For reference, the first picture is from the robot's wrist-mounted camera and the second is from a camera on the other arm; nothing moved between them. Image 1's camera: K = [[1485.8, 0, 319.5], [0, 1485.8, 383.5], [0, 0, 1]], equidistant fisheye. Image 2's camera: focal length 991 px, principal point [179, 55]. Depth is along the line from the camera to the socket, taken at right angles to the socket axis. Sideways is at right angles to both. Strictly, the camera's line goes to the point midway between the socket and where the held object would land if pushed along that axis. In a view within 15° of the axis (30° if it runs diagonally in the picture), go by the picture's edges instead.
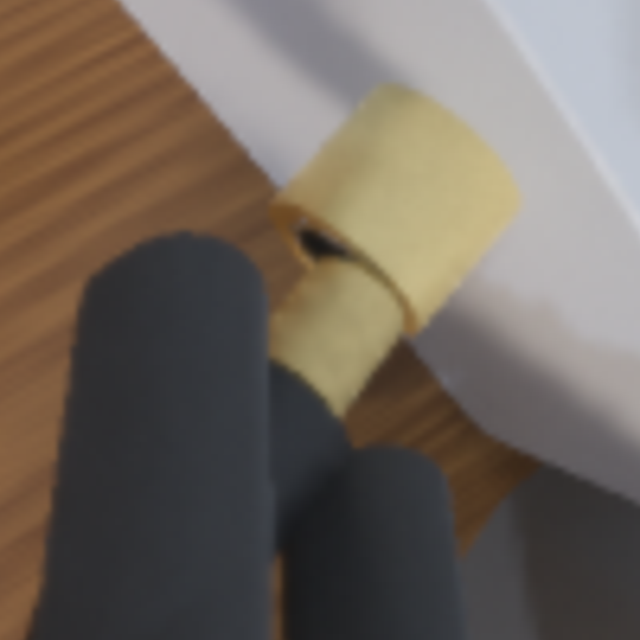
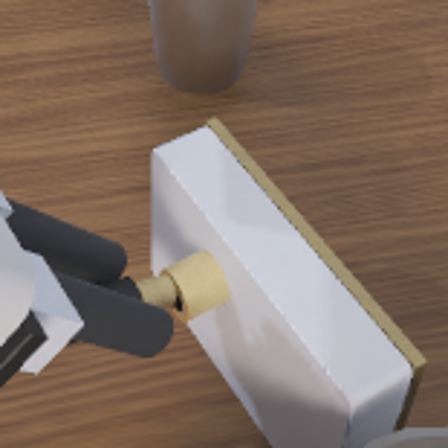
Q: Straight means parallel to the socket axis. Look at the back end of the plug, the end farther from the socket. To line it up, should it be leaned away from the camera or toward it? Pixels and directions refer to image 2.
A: Away

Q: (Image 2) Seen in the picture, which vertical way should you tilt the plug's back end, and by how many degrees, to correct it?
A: Down, 10°

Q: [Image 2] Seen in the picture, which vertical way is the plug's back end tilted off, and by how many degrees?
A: Up, 10°

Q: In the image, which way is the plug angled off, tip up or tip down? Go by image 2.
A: Tip down

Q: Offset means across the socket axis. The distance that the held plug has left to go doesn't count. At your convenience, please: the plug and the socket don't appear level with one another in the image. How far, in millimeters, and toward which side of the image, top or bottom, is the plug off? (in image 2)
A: Toward the top, 2.2 mm

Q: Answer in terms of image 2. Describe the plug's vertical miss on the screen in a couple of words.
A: Too far up

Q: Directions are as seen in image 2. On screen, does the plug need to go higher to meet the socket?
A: No

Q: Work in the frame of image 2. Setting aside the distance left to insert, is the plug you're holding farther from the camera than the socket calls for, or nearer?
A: Nearer

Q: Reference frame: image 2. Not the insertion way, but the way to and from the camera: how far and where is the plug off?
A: 4.1 mm too close to the camera
